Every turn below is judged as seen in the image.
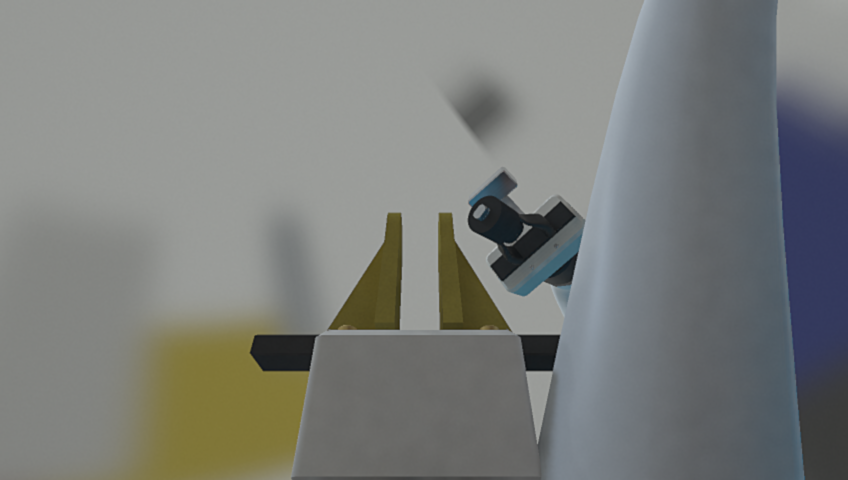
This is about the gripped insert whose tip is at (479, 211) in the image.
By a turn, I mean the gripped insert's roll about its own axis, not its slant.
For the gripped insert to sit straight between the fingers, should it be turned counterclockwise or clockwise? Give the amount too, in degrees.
clockwise, 10°
